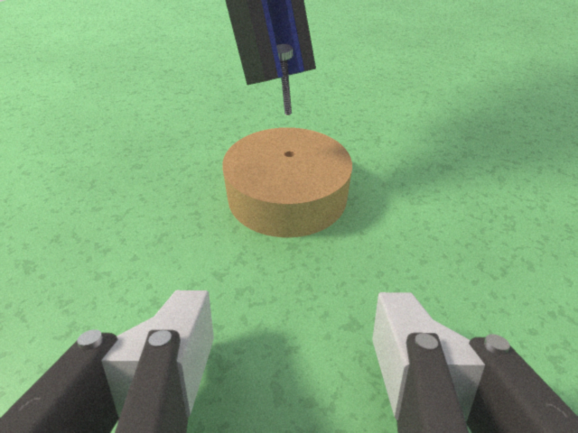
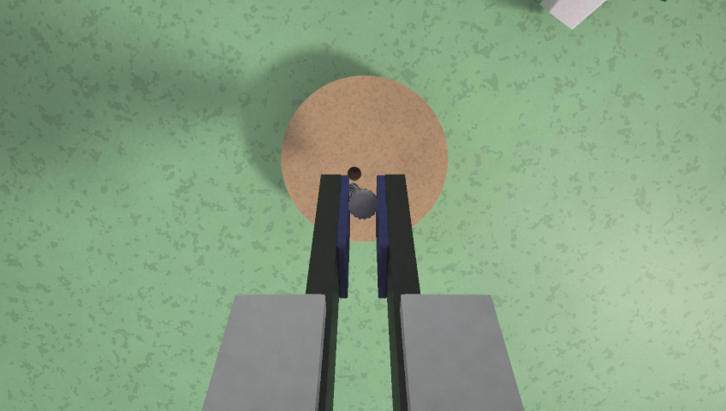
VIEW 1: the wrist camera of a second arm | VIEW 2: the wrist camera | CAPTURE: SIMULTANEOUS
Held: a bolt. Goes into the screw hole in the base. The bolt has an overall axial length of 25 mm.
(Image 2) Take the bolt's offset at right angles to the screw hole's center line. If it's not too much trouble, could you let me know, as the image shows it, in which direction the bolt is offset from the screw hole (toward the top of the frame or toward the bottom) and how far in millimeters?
Toward the bottom of the frame, 1.0 mm

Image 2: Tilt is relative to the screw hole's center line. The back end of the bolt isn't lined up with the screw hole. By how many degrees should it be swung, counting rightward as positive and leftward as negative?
-7°

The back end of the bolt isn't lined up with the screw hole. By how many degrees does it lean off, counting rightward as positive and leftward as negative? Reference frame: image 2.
+7°

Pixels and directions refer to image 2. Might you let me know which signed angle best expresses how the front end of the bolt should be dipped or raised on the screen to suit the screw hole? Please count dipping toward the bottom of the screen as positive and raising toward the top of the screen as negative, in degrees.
-2°
